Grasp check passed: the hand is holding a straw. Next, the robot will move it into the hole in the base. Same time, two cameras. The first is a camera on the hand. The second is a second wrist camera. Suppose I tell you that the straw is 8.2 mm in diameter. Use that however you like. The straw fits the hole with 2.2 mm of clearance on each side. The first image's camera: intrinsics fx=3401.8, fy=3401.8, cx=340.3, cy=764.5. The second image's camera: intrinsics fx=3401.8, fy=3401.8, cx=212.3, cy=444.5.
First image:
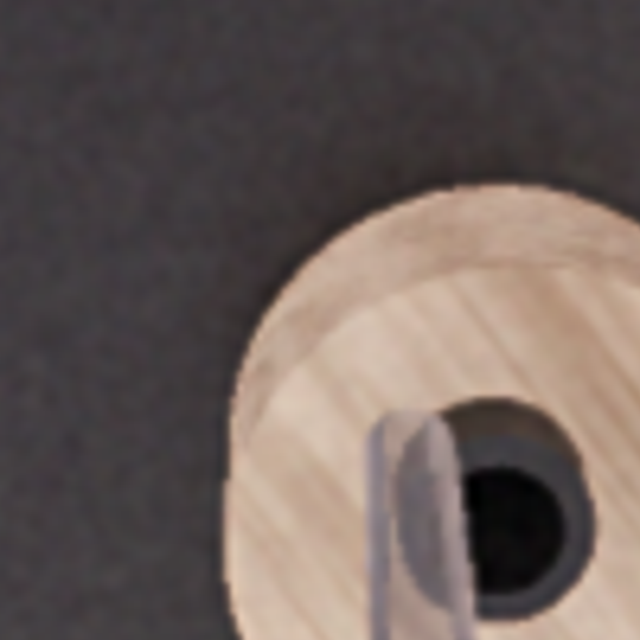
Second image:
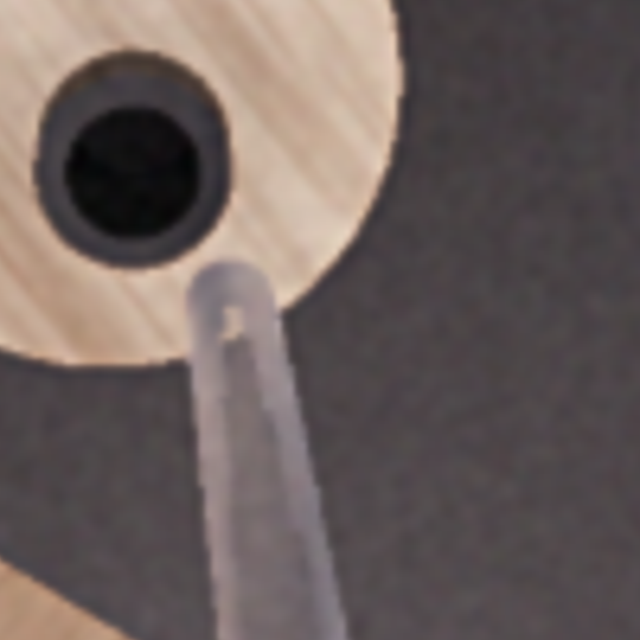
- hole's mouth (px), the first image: (497, 531)
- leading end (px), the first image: (408, 452)
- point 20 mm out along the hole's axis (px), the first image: (512, 604)
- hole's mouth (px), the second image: (133, 173)
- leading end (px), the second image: (229, 302)
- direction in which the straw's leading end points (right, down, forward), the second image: [-0.03, -0.29, 0.96]
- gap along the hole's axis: 8.3 mm
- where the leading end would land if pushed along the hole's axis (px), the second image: (227, 280)
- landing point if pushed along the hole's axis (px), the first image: (404, 425)
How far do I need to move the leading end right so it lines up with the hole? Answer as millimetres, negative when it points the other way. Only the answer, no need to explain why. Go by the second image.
-8.7
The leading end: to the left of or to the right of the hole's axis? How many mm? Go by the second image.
8.7 mm right
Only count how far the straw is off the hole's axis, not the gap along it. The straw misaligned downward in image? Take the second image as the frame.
Yes
